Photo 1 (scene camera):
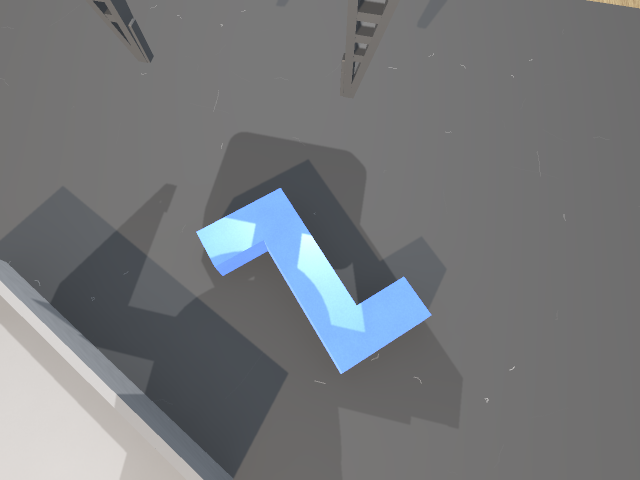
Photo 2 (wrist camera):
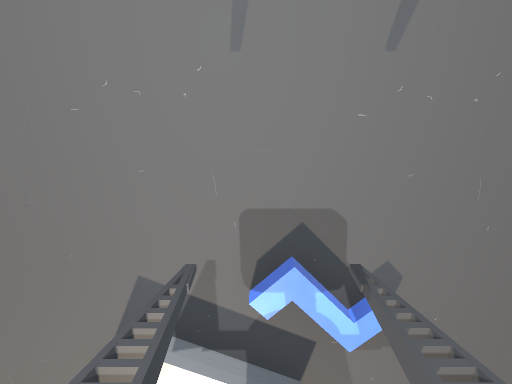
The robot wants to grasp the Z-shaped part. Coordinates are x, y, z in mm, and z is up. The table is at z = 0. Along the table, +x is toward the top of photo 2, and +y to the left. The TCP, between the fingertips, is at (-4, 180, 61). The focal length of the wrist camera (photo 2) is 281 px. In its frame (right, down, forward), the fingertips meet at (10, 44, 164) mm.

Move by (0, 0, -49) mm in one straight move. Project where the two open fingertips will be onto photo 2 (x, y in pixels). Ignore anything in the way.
(209, 230) and (328, 230)

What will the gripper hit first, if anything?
Nothing
